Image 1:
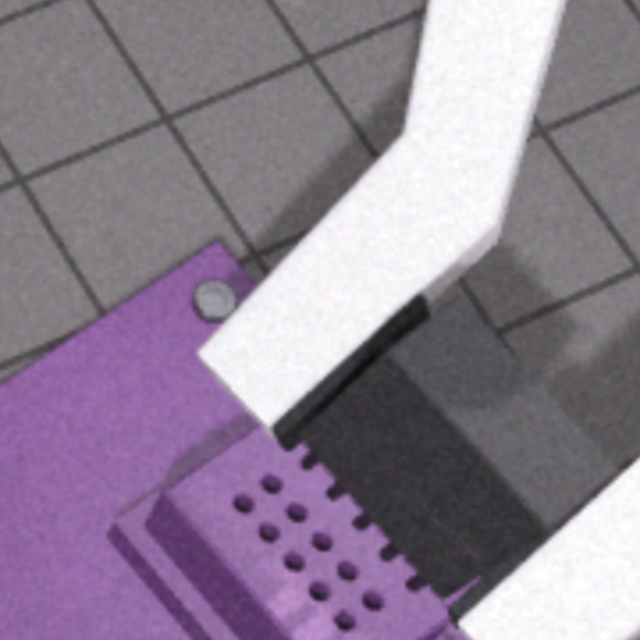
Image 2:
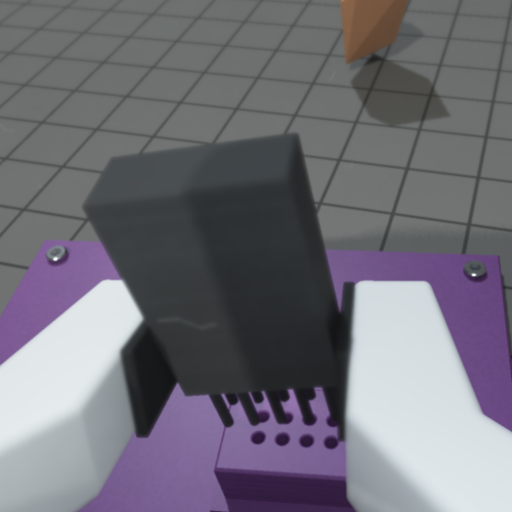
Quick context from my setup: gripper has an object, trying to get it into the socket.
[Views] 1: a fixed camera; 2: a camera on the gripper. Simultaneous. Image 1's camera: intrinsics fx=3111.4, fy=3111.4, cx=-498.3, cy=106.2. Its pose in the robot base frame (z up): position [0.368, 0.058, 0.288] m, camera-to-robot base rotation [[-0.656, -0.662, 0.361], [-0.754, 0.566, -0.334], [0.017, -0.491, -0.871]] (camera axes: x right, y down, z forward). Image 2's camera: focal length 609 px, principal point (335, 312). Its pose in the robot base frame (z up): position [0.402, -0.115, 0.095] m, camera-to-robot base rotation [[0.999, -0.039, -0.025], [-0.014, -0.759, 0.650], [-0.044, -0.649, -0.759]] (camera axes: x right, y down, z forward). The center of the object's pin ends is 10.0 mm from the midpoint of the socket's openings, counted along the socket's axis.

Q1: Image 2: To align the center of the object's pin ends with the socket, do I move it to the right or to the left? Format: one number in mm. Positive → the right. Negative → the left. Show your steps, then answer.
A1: Bottom at (283, 408), socket at (308, 429)
Gap along the axis ≈ 10.0 mm
Pushed straight in, it lands at (291, 446)
Its miss has a component of 19.8 px to the left
Scale that way ≈ 7.05 px/mm
Offset = 19.8 / 7.05 = 2.8 mm
So: 2.8
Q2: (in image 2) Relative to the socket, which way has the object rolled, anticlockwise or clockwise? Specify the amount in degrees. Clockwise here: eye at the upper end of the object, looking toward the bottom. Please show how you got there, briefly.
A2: Across its bottom, its midline runs from (226, 412) to (342, 405)
Matched to the socket, that would run from (227, 409) to (341, 407)
So it's rolled about 3° anticlockwise
So: 3° anticlockwise
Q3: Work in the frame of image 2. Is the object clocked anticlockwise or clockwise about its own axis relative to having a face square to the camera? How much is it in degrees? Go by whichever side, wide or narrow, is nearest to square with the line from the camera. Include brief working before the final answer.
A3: Across its bottom, its midline runs from (226, 412) to (342, 405)
Square to the camera, that would run from (226, 431) to (338, 386)
So it's rolled about 23° clockwise
So: 23° clockwise
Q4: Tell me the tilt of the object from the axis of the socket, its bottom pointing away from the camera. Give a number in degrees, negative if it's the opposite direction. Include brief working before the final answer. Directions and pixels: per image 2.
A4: Bottom at (283, 408)
30 mm back along its center line: (211, 218)
If it were straight, that would be at (247, 234)
The difference has a component of 24.7 px further from the camera
At about 7.03 px/mm, that's 24.7 / 7.03 = 3.5 mm
Its upper end leans asin(3.5 / 30) = 7° that way, so its bottom points nearer to the camera
So: -7
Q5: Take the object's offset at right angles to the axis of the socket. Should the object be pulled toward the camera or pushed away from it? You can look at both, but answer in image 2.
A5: pushed
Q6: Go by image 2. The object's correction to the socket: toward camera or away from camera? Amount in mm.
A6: Away from camera, 2.1 mm.
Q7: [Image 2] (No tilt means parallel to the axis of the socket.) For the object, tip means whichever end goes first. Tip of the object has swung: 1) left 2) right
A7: 2
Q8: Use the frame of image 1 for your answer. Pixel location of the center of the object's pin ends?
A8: (374, 512)
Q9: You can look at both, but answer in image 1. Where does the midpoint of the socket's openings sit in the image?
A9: (308, 551)
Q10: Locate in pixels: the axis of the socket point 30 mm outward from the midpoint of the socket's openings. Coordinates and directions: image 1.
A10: (394, 421)
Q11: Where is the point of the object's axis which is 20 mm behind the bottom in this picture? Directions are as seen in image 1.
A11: (442, 458)
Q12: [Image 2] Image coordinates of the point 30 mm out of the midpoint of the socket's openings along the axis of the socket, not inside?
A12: (286, 287)
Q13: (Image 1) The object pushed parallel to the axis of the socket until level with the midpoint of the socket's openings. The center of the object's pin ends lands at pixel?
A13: (345, 552)
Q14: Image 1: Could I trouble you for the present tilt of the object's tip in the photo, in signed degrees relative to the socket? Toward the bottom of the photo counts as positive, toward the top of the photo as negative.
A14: -9°
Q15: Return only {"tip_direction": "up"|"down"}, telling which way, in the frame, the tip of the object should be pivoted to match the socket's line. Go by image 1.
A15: {"tip_direction": "down"}
